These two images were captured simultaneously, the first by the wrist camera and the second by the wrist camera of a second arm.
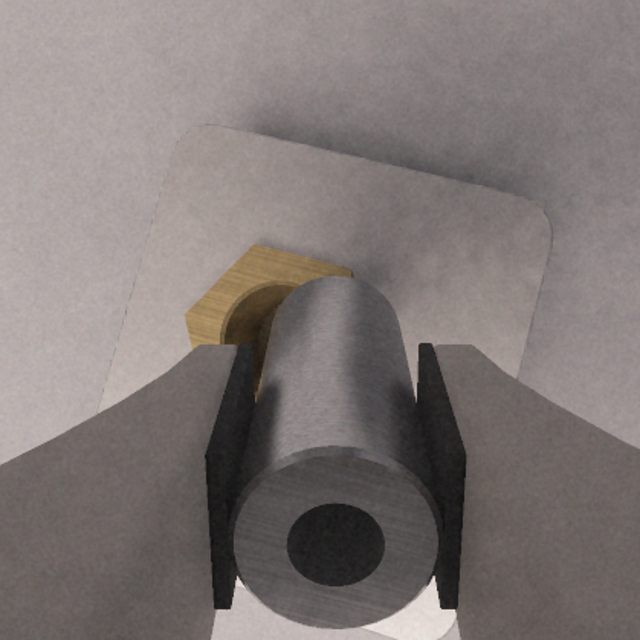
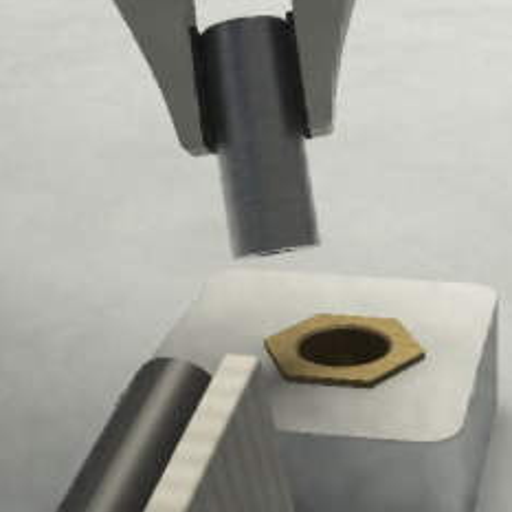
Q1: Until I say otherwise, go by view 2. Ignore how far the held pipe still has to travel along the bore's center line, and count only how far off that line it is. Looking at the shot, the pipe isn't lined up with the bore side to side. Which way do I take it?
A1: Right

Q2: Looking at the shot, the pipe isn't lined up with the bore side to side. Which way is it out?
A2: Left

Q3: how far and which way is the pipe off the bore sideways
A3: 14 mm left

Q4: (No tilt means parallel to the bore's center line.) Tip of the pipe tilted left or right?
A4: Right

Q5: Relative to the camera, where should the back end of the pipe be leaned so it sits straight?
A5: Toward the camera

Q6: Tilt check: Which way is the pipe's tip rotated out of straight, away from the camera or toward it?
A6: The tip is rotated 24° toward the camera.

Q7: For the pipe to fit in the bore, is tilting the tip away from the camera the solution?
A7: Yes
